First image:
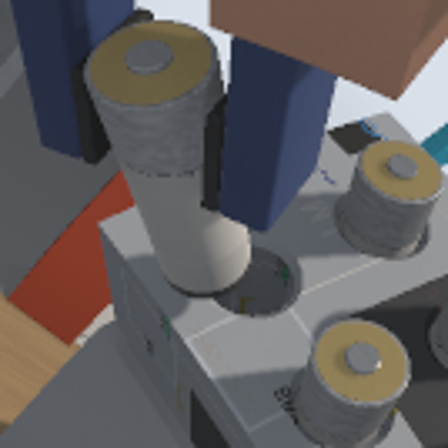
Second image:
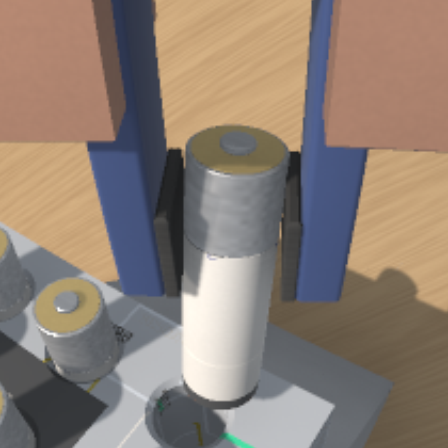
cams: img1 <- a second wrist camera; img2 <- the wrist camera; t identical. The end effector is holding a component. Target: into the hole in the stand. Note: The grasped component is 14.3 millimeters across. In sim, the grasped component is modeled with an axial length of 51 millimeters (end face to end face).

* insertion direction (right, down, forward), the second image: [-0.01, 0.70, 0.71]
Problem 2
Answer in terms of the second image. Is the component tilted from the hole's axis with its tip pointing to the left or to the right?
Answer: left
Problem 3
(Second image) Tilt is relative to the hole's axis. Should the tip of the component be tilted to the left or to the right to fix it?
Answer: The tip should be tilted to the right.
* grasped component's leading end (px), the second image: [220, 380]
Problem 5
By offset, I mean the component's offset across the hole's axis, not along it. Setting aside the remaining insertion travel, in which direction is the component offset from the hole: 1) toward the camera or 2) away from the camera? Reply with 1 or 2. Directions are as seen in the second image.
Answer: 2
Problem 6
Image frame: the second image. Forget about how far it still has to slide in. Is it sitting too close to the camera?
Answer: No
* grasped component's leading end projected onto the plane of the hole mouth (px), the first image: [206, 279]
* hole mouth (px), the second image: [189, 413]
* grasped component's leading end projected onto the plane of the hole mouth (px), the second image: [221, 394]
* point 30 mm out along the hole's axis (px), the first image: [265, 163]
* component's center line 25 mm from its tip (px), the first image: [184, 179]
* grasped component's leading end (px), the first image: [206, 262]
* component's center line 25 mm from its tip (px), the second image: [227, 283]
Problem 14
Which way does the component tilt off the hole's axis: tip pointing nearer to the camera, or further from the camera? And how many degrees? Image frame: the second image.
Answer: 8 deg nearer
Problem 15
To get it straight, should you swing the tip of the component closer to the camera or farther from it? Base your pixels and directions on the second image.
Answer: farther
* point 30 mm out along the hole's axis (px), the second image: [174, 324]
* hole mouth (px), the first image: [250, 276]
